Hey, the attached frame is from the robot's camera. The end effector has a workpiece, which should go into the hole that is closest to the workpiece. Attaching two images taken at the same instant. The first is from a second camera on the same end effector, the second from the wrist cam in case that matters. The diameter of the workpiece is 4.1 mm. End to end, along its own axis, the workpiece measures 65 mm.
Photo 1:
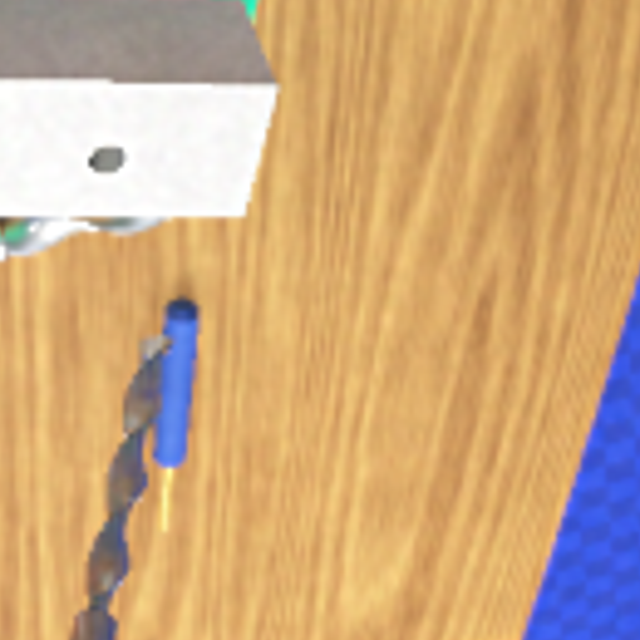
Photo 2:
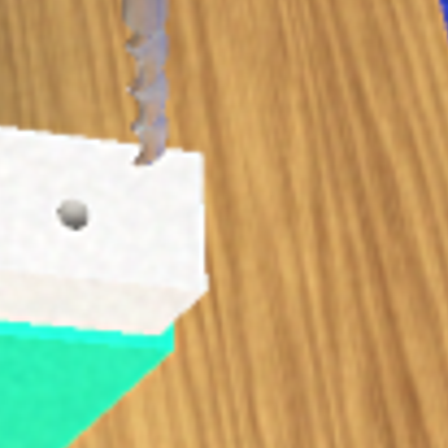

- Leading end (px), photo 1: (157, 342)
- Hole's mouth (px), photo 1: (107, 159)
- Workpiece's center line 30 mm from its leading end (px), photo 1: (107, 568)
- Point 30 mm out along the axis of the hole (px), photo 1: (158, 342)
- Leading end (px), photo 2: (149, 156)
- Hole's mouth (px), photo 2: (73, 214)
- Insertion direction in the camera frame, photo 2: [-0.33, 0.35, 0.88]
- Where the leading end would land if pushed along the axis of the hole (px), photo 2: (82, 241)
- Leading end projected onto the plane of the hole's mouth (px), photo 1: (113, 184)
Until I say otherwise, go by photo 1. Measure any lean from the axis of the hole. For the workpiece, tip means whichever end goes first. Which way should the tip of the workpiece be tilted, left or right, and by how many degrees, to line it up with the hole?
Left, 20 degrees
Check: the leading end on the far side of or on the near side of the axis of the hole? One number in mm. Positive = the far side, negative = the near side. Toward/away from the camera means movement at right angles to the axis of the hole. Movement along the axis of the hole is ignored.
3.8
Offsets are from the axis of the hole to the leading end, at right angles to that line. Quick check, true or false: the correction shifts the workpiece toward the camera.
True
